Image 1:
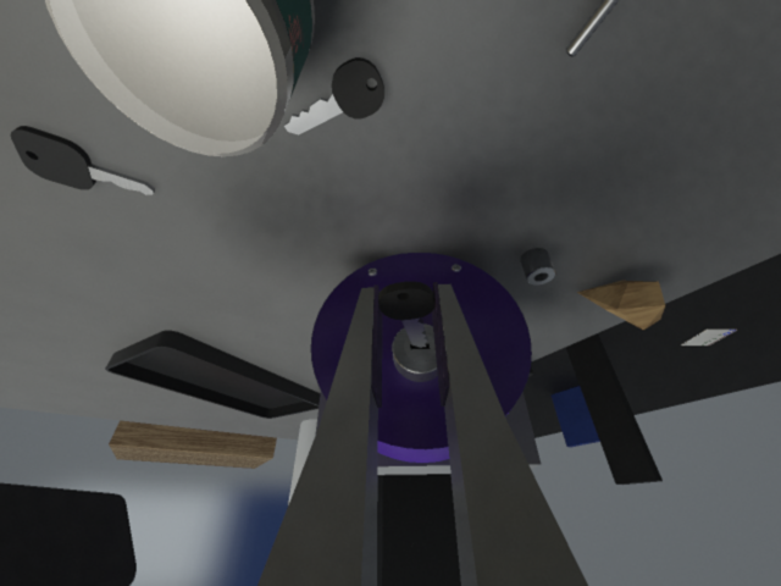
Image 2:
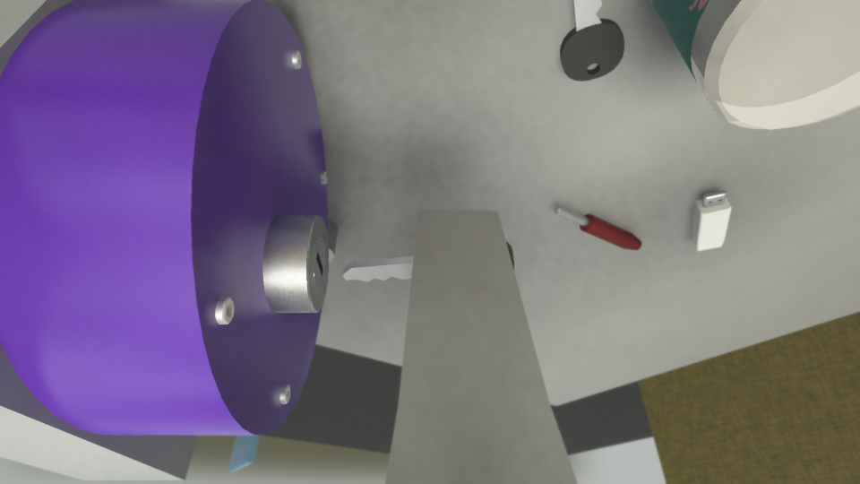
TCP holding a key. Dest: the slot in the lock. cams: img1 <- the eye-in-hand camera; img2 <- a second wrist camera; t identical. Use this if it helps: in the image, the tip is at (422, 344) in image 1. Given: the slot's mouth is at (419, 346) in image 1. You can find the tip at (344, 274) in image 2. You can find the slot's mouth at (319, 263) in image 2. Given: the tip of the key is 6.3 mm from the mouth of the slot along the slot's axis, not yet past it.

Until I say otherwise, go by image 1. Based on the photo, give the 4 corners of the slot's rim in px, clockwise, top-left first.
(410, 344), (429, 343), (429, 348), (410, 349)
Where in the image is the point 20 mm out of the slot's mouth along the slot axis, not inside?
(420, 322)
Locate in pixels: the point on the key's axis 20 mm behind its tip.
(413, 320)
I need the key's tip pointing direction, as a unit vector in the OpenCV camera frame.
[0.25, 0.56, 0.79]
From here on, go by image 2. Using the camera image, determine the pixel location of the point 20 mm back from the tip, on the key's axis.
(424, 267)
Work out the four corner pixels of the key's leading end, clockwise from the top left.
(343, 268), (346, 273), (345, 280), (342, 275)
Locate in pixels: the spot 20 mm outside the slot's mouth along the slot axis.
(400, 264)
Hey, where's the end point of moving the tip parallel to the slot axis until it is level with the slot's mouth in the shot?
(319, 273)
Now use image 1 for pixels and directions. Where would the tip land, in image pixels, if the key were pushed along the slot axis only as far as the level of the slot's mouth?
(422, 351)
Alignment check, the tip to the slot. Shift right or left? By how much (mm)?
left, 1.1 mm
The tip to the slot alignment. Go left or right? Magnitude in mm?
left, 1.1 mm
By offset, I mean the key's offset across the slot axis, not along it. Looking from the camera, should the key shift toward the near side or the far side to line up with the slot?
Far side
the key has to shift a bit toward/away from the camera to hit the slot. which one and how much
away, 2.3 mm
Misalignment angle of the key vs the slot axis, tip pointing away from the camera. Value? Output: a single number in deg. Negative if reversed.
1
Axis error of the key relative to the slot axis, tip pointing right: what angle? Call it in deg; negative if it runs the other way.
10
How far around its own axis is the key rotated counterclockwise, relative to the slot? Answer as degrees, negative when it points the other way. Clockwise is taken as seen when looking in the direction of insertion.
0
